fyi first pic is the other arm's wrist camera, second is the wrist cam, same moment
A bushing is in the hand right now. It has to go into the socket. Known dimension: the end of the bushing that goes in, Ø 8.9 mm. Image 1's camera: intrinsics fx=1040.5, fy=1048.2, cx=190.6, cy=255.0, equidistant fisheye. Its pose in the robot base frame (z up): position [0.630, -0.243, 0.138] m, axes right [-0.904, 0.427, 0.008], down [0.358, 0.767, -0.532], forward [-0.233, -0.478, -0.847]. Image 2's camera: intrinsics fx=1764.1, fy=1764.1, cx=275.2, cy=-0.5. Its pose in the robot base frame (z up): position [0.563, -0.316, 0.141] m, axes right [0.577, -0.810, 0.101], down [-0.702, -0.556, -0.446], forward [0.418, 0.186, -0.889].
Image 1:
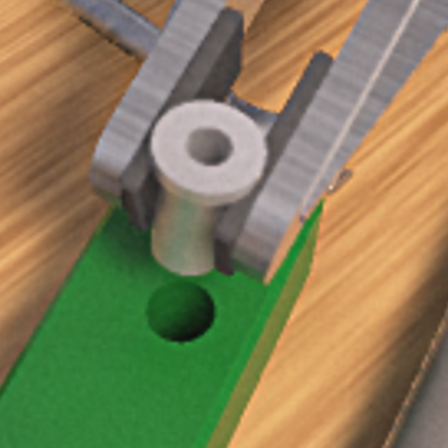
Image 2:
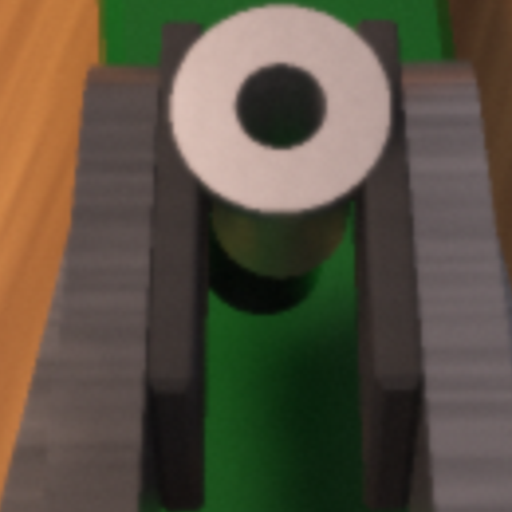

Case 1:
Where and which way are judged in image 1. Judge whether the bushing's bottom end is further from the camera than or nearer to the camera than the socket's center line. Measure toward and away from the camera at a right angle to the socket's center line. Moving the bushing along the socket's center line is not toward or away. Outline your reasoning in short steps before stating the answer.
Image 1: tip at (188, 242), socket at (180, 311)
Image 2: tip at (280, 209), socket at (261, 254)
Let g be the gap along the axis, d the offset away from image 1's camera, and s the offset to the right in image 1
s ≈ 0.9 mm
In image 1 it looks 8.0 mm out along the axis: 0.49 g + 0.87 d - 0.01 s = 8.0
In image 2 it looks 3.1 mm out along the axis: 0.33 g - 0.67 d - 0.67 s = 3.1
Solving: g = 14.0 mm, d = 1.3 mm
Answer: Further
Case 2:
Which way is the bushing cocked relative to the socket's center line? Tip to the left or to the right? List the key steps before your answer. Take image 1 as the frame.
Tip at (188, 242)
10 mm back along its center line: (198, 194)
If it were straight, that would be at (188, 193)
The difference has a component of 10.1 px to the right
At about 9.07 px/mm, that's 10.1 / 9.07 = 1.1 mm
Its tail end leans asin(1.1 / 10) = 6° that way, so its tip points to the left
Answer: Left
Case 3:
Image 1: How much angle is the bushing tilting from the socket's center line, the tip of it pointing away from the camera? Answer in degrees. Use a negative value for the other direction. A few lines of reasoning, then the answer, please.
If it were straight, the bushing would be seen about 33° from end-on
It's seen about 33° from end-on
Its tail end leans 33 - 33 = 0°
Answer: 0
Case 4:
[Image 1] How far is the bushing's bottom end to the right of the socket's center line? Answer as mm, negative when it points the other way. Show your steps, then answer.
Tip at (188, 242), socket at (180, 311)
Gap along the axis ≈ 14.0 mm
Pushed straight in, it lands at (187, 301)
Its miss has a component of 6.7 px to the right
Scale that way ≈ 7.73 px/mm
Offset = 6.7 / 7.73 = 0.9 mm
Answer: 0.9
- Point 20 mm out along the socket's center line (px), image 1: (180, 224)
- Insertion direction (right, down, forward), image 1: [-0.01, 0.53, 0.85]
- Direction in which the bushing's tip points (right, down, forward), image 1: [-0.12, 0.52, 0.85]
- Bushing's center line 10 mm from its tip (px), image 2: (280, 158)
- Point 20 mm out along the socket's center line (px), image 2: (291, 150)
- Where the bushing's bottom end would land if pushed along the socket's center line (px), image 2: (260, 276)
